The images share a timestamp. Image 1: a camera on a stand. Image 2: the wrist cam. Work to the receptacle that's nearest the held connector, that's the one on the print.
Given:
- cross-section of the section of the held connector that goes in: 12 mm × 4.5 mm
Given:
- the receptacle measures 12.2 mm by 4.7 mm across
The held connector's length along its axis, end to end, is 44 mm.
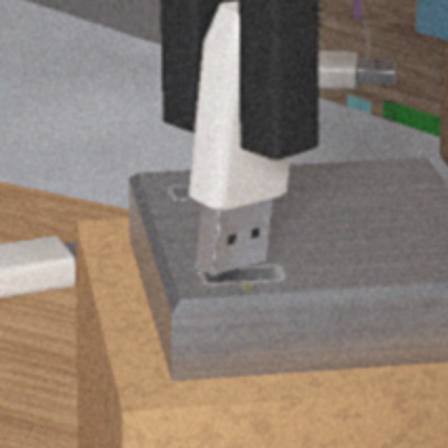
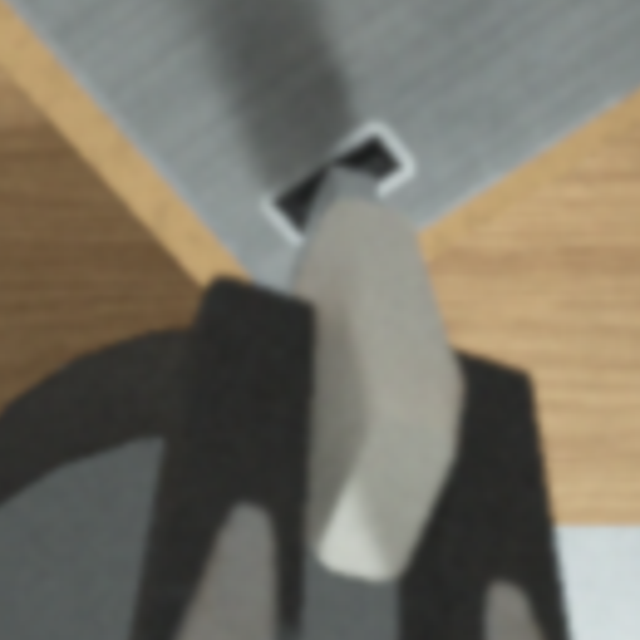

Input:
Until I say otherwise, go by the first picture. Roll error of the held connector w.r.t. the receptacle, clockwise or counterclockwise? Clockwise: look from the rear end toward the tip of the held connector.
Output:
counterclockwise
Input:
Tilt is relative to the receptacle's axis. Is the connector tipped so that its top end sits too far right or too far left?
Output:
right
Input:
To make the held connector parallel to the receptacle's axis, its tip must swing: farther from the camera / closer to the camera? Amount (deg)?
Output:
1.3° farther
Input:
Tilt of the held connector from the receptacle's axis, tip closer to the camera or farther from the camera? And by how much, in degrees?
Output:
1.3° closer
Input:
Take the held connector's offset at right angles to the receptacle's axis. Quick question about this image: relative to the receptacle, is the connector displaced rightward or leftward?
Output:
It's displaced leftward.
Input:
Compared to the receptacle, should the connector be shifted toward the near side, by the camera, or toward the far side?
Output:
Toward the far side, 2 mm.
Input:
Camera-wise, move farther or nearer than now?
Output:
Farther
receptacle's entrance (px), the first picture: (241, 275)
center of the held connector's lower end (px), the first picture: (230, 264)
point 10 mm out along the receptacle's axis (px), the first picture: (242, 218)
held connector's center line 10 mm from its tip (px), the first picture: (236, 206)
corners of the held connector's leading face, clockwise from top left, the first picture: (194, 266), (247, 252), (266, 261), (213, 276)
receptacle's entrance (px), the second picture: (337, 184)
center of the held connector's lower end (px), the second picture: (331, 228)
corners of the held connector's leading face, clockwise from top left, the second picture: (330, 163), (377, 177), (332, 290), (286, 277)
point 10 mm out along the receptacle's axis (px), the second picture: (340, 237)
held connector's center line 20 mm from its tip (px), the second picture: (352, 333)
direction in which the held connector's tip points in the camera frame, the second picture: [-0.10, -0.40, 0.91]
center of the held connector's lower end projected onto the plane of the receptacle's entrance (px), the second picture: (330, 212)
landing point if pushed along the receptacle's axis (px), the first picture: (230, 280)
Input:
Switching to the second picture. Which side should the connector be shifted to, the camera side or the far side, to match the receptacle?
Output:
The camera side, 3 mm.
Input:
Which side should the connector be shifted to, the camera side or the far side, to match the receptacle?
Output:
The camera side, 3 mm.
